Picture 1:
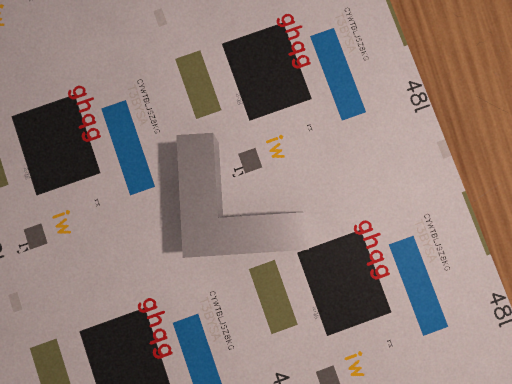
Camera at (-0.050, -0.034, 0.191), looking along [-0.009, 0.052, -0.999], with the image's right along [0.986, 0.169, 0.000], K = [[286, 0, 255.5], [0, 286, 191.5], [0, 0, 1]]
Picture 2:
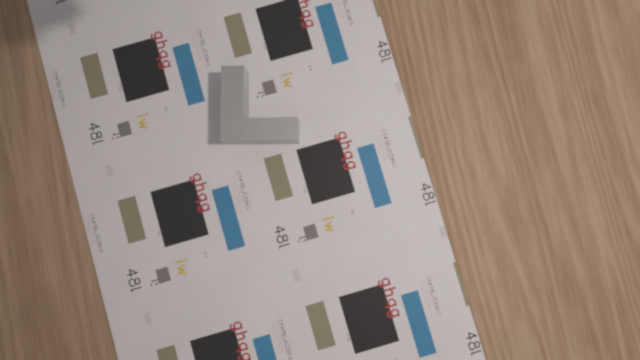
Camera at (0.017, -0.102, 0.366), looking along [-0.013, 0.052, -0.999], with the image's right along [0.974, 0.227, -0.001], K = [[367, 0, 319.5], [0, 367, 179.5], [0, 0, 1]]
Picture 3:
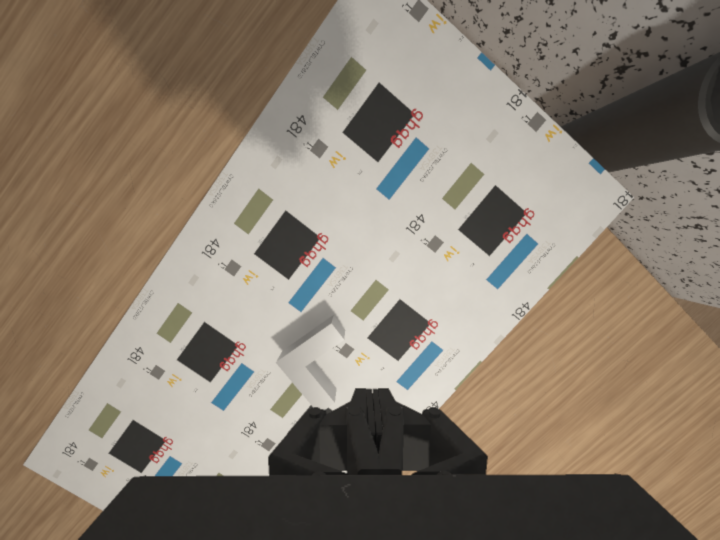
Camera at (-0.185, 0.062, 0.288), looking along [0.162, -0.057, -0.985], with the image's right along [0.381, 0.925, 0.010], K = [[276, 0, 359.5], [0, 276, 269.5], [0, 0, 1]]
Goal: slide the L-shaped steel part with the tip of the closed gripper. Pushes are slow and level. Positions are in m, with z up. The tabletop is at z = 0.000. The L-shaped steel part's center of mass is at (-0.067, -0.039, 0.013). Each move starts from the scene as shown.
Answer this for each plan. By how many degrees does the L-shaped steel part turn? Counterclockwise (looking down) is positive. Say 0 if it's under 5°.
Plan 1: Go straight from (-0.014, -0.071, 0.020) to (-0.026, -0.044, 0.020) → 25
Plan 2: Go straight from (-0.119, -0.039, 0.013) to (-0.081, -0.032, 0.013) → -31
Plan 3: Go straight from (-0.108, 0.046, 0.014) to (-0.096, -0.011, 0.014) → 19
